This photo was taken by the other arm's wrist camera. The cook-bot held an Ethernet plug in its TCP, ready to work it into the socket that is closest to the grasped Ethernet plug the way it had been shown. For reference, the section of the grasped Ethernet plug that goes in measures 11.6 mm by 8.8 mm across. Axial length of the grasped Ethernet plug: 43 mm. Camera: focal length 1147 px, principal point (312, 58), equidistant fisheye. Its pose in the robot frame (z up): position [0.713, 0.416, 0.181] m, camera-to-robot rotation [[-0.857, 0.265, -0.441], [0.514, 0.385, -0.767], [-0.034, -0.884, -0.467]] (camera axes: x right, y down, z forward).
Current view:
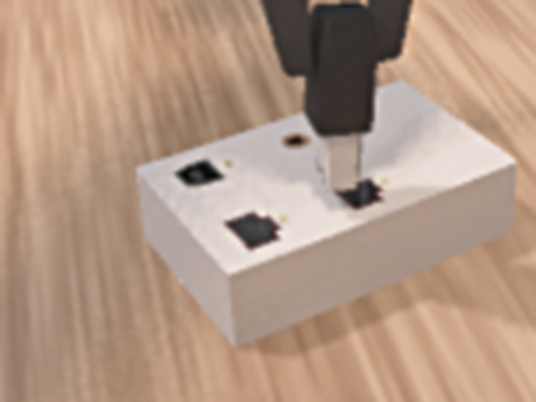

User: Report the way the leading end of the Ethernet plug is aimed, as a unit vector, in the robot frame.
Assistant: [0.09, 0.01, -1.00]

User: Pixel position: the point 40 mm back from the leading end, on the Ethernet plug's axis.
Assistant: (342, 23)

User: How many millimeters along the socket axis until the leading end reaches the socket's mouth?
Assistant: 6.8 mm

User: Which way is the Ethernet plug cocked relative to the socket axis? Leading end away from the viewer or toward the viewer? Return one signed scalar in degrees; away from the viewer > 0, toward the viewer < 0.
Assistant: -3

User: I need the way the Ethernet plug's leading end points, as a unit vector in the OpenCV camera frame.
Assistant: [-0.04, 0.91, 0.42]

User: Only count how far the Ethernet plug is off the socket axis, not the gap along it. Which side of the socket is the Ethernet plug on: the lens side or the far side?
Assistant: the lens side

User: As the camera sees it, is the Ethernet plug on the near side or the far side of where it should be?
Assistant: the near side

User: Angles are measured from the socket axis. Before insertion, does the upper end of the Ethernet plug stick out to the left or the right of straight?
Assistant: right

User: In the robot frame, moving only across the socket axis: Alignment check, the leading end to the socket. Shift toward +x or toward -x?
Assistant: -x

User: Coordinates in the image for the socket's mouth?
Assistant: (355, 192)

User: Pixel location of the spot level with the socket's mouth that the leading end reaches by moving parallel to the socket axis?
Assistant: (335, 201)

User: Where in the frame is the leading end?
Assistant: (334, 178)

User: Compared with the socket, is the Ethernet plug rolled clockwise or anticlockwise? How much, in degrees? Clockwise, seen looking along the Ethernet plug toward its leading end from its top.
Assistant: Hard to tell from this view: somewhere between 31° clockwise and 0°. I'd look again from closer, or from another side.
